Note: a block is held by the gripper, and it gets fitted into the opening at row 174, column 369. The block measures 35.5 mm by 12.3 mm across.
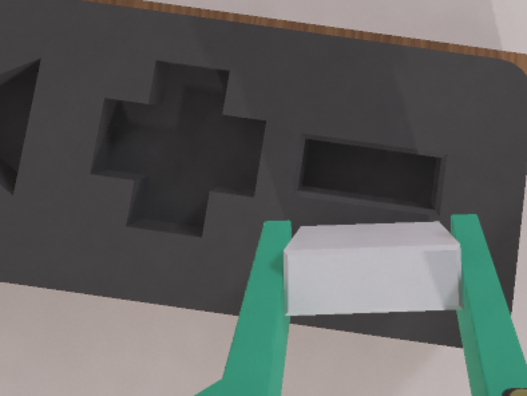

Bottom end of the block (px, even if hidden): (370, 248)
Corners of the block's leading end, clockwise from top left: (305, 229), (435, 225), (436, 267), (305, 272)
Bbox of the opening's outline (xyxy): [297, 138, 441, 210]
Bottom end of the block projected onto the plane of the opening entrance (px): (370, 246)

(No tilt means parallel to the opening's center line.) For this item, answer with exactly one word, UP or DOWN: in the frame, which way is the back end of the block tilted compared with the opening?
UP

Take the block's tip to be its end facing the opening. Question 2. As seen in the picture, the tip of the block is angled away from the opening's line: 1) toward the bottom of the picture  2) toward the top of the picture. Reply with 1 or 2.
1

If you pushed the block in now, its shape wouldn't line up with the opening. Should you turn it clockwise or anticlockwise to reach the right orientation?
Turn it clockwise.

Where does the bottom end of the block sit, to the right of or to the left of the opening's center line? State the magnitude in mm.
Right, 0.3 mm

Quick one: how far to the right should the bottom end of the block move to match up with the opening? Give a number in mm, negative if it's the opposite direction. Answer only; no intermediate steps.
-0.3

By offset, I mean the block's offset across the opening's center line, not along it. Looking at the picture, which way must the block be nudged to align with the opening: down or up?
Up

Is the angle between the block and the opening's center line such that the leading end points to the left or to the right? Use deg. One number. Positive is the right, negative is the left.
0
